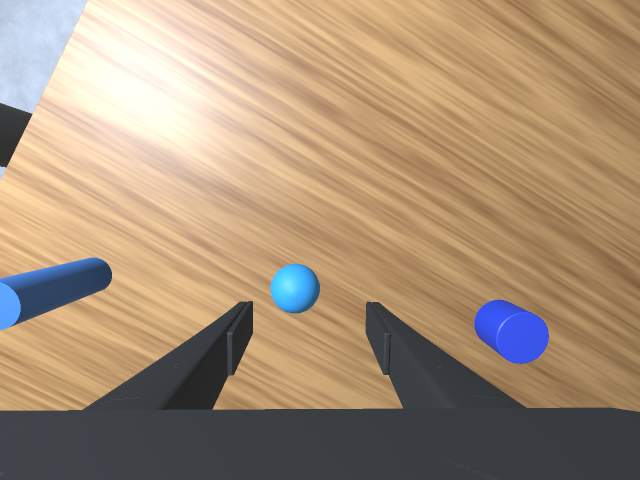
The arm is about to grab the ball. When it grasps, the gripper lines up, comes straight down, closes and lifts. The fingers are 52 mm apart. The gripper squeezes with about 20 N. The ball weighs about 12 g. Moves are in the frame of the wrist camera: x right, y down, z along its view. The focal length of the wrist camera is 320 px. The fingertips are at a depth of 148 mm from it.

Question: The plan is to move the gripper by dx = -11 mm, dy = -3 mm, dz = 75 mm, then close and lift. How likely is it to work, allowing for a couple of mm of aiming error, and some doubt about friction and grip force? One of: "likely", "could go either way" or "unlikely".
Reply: likely
